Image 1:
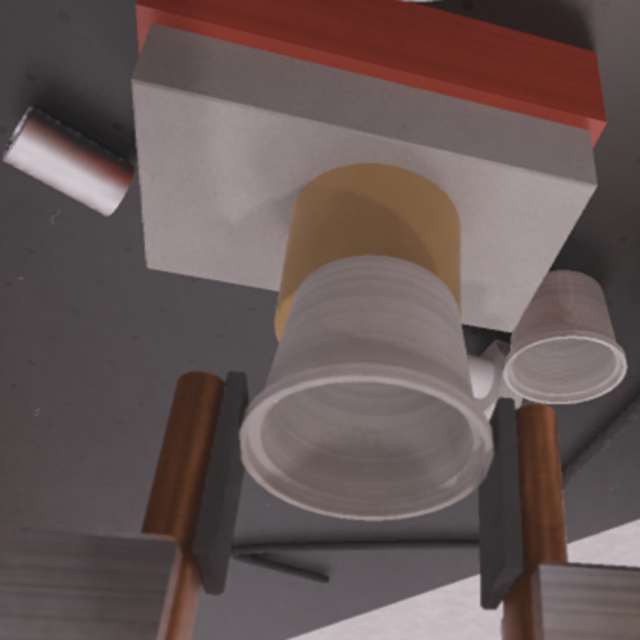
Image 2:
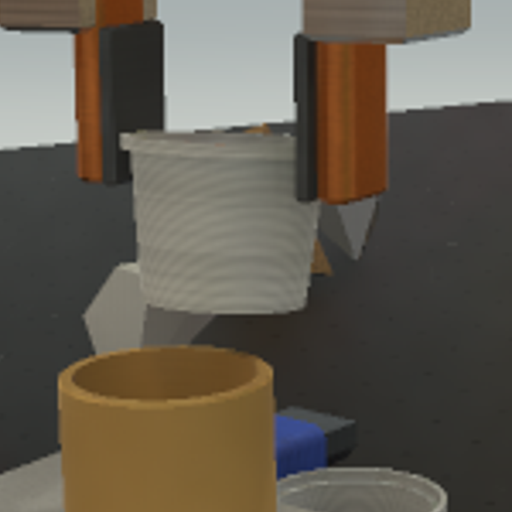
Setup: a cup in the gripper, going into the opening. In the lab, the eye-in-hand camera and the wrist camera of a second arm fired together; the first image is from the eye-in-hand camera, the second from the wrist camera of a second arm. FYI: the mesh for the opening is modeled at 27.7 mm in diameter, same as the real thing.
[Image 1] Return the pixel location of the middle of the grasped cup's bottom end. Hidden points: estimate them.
(376, 319)
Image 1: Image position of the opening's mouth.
(368, 337)
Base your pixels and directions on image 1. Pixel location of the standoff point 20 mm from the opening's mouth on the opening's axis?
(360, 439)
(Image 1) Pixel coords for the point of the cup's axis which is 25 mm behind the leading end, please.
(367, 456)
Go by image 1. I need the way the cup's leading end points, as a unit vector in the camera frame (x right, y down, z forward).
[-0.02, -0.78, 0.62]
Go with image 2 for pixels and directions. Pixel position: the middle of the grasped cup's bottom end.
(223, 301)
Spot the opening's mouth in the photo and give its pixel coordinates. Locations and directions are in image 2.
(165, 373)
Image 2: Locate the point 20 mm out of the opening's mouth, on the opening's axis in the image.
(159, 241)
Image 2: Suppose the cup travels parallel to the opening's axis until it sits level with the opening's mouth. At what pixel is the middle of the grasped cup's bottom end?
(224, 349)
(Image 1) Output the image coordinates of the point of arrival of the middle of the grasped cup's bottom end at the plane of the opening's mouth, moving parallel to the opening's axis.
(379, 280)
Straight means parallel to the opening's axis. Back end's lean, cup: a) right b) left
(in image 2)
a
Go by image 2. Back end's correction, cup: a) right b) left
b
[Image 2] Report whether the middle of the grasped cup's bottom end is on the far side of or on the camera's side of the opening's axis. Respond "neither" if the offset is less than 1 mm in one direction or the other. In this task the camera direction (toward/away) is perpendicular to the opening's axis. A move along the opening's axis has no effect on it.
Far side
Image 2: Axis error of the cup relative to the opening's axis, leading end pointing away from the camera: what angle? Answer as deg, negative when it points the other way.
-6
